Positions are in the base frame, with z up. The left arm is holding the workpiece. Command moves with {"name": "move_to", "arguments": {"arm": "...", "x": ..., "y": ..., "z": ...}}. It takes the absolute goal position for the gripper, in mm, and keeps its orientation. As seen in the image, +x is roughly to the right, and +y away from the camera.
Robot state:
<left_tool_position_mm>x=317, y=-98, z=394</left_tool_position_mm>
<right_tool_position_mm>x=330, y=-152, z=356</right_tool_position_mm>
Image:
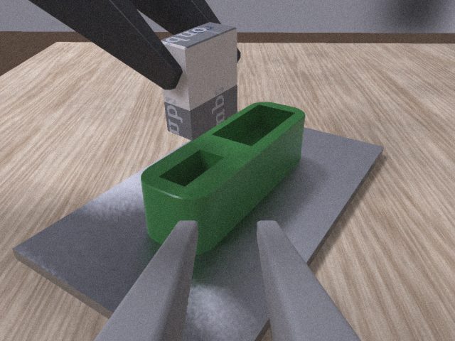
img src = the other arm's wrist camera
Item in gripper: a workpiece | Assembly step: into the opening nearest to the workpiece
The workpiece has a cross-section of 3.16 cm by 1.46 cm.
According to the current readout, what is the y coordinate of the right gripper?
-152

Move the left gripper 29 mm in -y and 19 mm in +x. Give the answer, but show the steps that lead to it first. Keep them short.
Now at x=317, y=-98, z=394
Move by x=19, y=-29, z=0
x: 317 + 19 = 336
y: -98 - 29 = -127
z: 394 + 0 = 394
=> {"name": "move_to", "arguments": {"arm": "left", "x": 336, "y": -127, "z": 394}}

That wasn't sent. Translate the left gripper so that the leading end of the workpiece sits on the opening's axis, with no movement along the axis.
{"name": "move_to", "arguments": {"arm": "left", "x": 311, "y": -98, "z": 394}}
